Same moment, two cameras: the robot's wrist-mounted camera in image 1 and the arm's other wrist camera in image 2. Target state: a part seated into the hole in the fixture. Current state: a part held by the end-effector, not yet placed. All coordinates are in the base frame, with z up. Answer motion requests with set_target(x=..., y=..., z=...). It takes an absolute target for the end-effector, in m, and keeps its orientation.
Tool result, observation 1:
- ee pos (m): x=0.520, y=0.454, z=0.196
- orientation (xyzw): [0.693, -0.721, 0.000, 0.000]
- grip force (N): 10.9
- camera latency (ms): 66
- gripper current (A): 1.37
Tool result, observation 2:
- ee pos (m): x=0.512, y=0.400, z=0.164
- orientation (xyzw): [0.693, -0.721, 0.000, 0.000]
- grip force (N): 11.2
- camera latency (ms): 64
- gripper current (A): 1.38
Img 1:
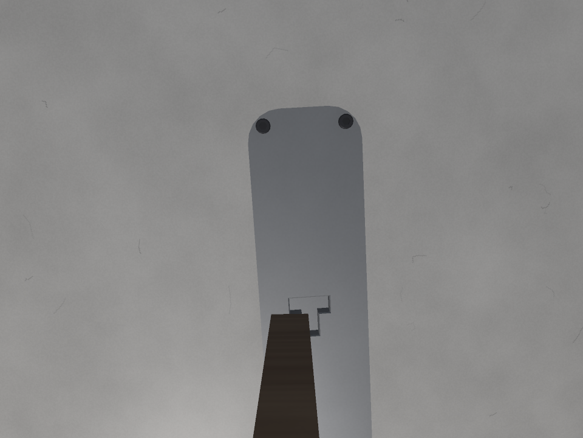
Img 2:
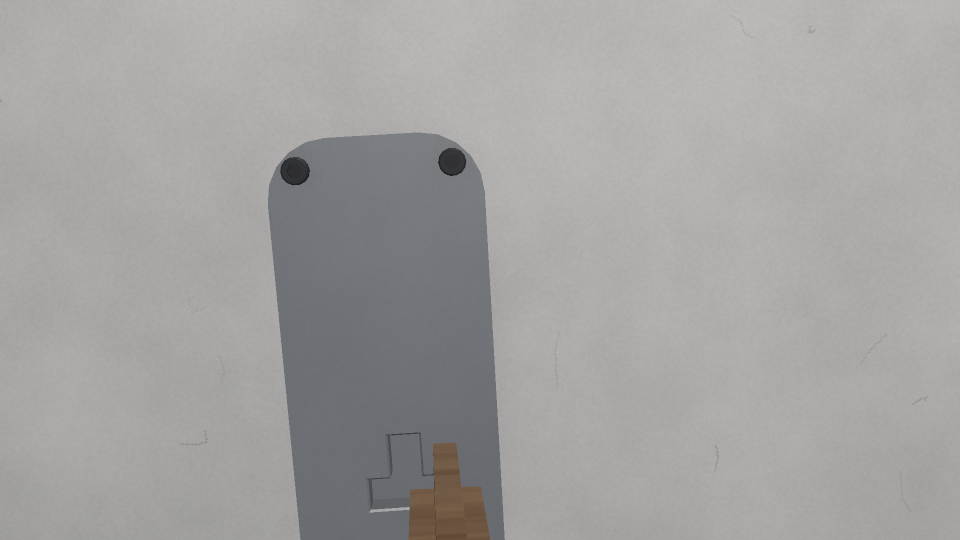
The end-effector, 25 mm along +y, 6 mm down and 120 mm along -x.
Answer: set_target(x=0.392, y=0.425, z=0.158)
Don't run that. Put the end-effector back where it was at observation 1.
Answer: set_target(x=0.520, y=0.454, z=0.196)
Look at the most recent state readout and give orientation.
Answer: [0.693, -0.721, 0.000, 0.000]
